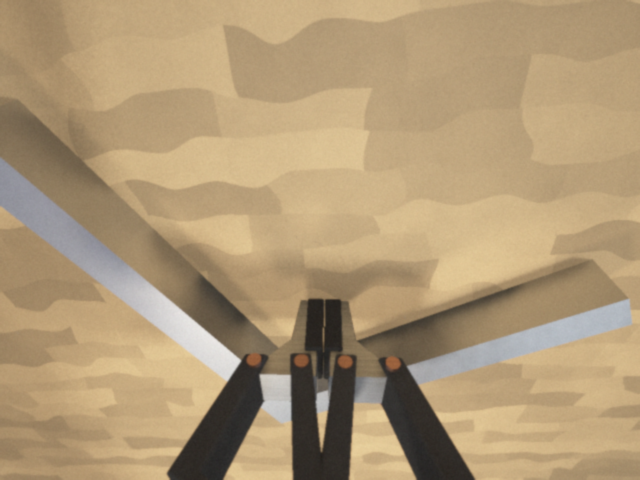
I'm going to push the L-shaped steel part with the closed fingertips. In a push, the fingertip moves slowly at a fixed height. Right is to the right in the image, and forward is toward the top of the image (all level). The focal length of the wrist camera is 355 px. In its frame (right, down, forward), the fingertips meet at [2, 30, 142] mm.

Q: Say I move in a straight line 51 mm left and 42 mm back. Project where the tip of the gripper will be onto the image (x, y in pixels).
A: [216, 371]

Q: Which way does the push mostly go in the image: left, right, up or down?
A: left

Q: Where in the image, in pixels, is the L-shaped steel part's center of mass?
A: [302, 323]

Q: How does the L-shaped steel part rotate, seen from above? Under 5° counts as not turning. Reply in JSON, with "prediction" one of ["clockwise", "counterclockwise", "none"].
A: {"prediction": "none"}
